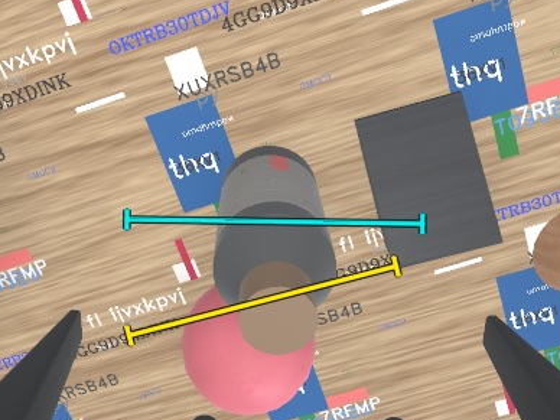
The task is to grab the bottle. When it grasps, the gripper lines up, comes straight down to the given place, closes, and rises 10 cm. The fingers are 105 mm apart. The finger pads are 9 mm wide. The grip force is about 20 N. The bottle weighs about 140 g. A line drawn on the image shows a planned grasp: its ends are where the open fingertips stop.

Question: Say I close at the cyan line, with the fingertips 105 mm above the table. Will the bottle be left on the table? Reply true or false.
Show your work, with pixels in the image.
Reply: Open fingertips: [126, 219] and [422, 223]
Way in: clear.
Between the pads: nothing. They close 13 mm to the side of it.
Answer: true
